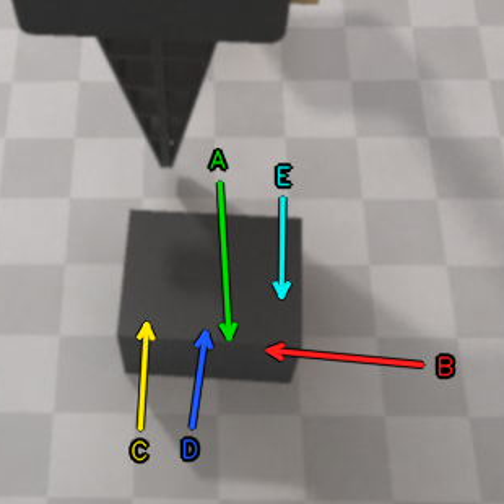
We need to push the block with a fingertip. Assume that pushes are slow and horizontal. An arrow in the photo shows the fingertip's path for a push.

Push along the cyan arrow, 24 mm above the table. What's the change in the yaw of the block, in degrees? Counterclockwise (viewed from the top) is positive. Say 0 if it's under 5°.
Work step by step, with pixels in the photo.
The push goes from (282, 198) to (281, 296).
In the photo, it goes mostly down.
The center of mass is at (211, 297).
The push's line passes right of the center of mass.
Pushing down, right of the center of mass, turns it clockwise.
Answer: -33
